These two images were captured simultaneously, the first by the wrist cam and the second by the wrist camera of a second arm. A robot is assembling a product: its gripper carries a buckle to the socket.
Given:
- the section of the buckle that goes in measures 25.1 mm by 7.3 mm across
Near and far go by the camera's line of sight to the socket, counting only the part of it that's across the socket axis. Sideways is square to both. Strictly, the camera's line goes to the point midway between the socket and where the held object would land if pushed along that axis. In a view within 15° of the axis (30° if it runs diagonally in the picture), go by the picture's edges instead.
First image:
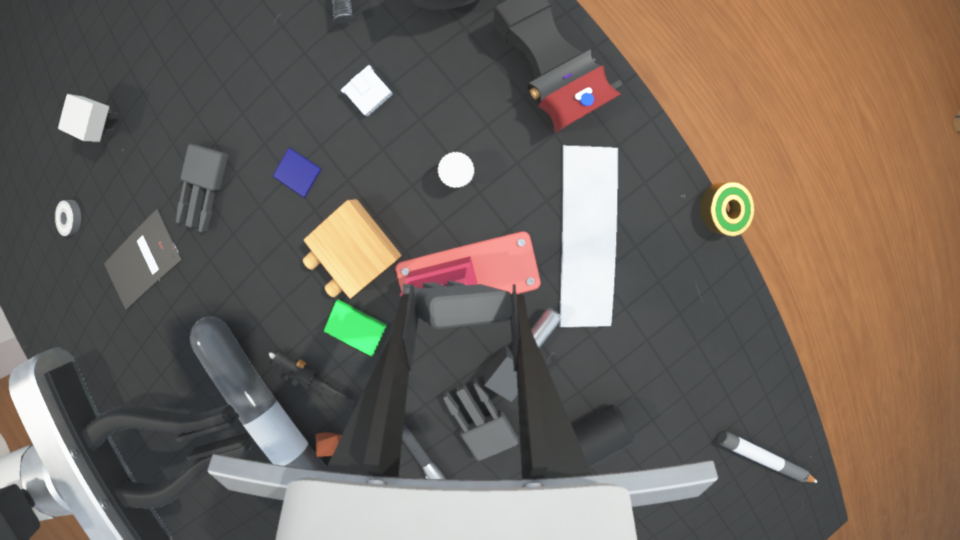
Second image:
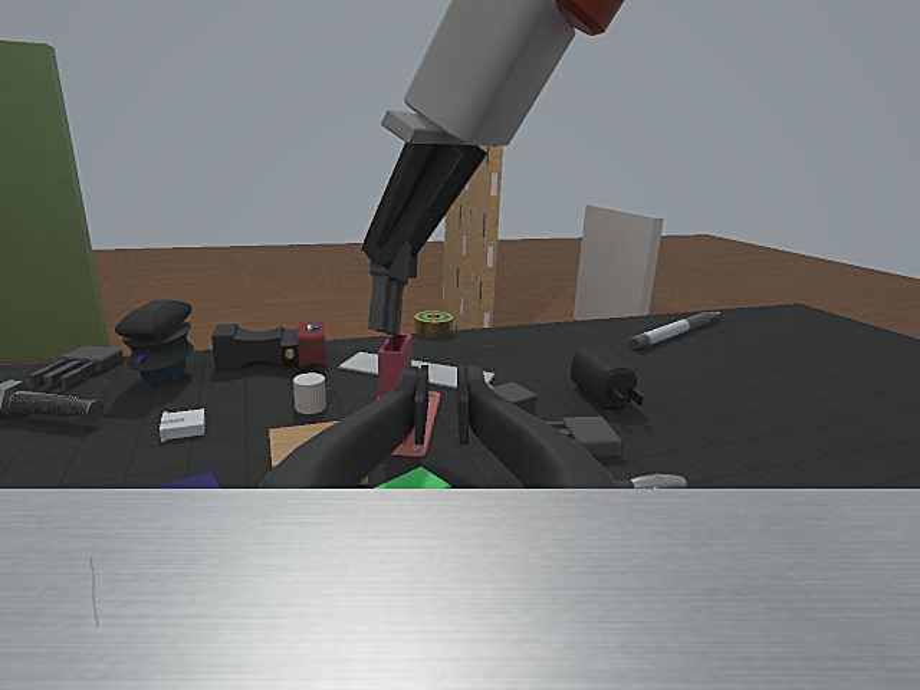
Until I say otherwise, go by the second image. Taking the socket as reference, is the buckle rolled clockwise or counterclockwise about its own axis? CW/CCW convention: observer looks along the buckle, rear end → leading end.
clockwise
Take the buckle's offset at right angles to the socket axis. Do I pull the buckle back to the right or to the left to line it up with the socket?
right
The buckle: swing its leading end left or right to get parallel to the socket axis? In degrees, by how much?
5 degrees right
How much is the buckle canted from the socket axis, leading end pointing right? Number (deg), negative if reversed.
-5
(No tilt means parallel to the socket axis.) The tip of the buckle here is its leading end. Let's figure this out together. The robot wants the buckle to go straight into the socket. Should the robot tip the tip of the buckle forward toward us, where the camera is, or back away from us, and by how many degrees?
Back away from us, 24 degrees.
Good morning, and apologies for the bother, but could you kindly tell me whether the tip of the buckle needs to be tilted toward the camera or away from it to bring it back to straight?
Away
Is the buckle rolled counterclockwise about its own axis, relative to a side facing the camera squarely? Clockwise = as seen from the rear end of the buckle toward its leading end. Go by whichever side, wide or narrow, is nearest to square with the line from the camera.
no
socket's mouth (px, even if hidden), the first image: (435, 299)
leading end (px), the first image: (428, 290)
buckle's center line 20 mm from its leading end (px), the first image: (443, 297)
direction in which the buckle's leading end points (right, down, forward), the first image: [-0.41, -0.08, 0.91]
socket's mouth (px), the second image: (396, 342)
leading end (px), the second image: (384, 332)
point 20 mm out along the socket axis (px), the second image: (396, 304)
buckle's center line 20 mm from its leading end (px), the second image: (387, 293)
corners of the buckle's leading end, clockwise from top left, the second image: (367, 328), (381, 329), (399, 335), (387, 334)
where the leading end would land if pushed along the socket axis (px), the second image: (384, 342)
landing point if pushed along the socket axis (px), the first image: (429, 287)
